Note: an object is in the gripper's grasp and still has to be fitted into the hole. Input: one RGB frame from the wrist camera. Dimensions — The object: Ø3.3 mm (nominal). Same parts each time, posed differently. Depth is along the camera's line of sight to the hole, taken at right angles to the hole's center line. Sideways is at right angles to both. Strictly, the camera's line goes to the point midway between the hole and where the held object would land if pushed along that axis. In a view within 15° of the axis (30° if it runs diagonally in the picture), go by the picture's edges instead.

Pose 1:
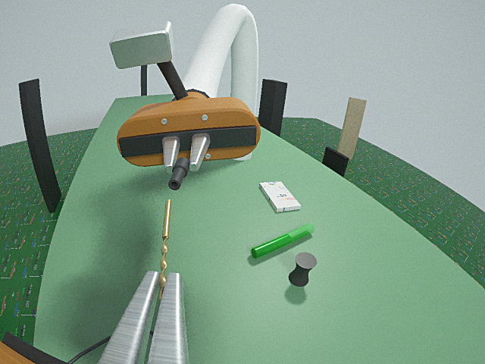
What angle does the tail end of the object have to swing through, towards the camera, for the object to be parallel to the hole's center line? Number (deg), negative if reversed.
1
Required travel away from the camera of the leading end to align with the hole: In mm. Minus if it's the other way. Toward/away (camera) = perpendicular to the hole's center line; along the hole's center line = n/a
-4
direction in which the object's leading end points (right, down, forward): [-0.17, -0.61, 0.78]

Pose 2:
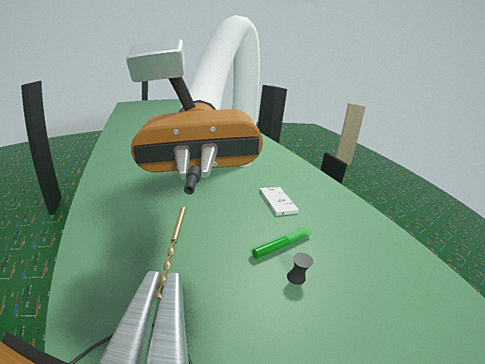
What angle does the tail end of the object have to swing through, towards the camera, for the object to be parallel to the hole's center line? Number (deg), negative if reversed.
0
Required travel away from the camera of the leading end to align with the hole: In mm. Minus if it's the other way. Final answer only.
5
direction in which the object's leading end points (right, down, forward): [-0.02, -0.51, 0.86]

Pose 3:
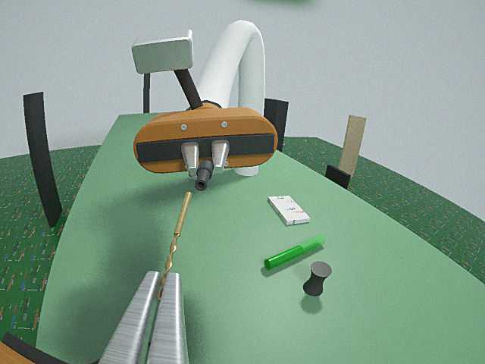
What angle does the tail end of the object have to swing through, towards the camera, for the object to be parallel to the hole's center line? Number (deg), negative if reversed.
19
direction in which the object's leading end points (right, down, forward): [0.08, -0.71, 0.70]

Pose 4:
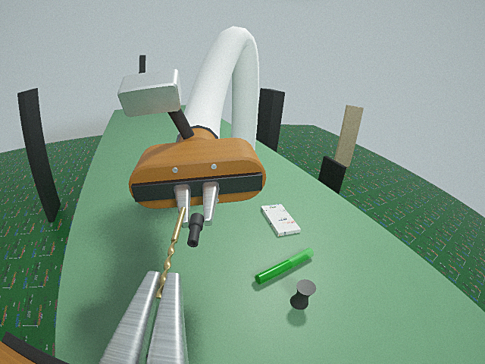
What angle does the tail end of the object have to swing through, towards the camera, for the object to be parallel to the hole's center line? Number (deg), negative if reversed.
1
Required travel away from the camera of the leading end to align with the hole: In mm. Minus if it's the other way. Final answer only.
29
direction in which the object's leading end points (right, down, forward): [-0.02, -0.51, 0.86]

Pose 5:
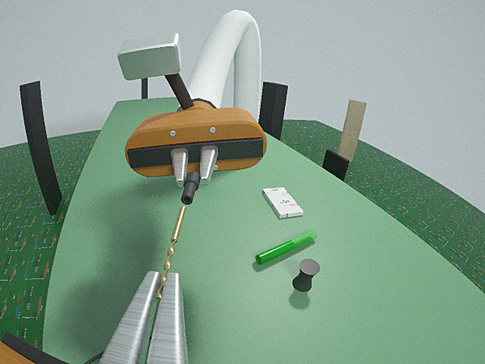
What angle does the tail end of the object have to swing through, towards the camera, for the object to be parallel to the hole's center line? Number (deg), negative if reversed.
0
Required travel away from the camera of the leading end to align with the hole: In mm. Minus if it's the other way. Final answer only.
2
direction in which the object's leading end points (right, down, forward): [-0.02, -0.52, 0.85]

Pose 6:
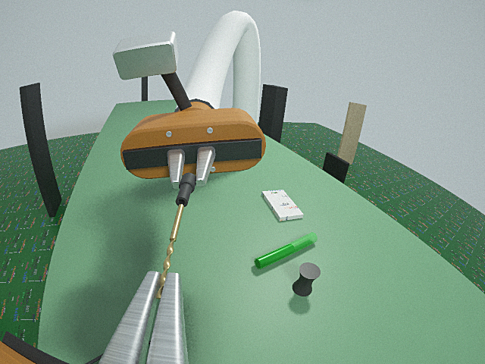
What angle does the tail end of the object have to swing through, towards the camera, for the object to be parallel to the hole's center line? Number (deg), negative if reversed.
2
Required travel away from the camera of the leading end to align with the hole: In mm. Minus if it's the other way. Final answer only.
1
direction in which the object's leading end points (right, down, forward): [-0.04, -0.55, 0.84]
